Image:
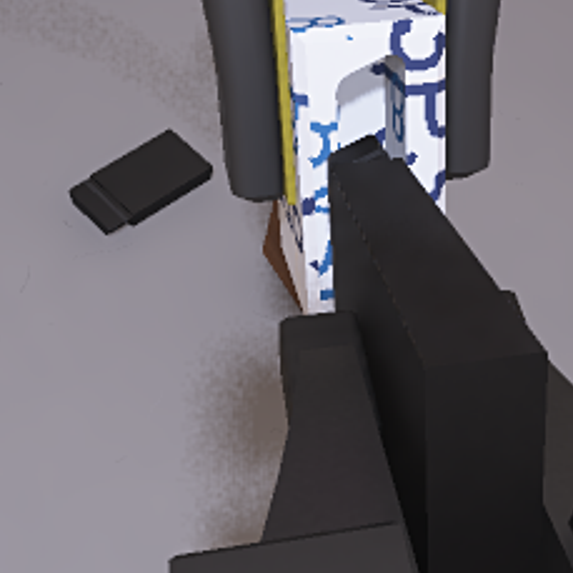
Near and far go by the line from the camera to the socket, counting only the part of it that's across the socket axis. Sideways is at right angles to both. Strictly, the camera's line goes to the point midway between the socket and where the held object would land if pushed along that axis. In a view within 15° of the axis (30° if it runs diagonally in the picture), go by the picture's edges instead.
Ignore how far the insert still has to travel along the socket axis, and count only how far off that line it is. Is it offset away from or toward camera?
Away
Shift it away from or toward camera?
Toward
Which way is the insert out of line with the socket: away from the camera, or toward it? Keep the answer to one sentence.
It is out of line away from the camera.
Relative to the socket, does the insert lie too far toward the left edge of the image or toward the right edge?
It lies too far toward the left edge.
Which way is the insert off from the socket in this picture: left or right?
left
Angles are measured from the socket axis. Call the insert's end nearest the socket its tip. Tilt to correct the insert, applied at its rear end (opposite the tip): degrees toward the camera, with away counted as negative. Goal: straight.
-2°
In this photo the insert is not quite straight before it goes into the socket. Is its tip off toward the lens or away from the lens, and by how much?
Away from the lens, 2°
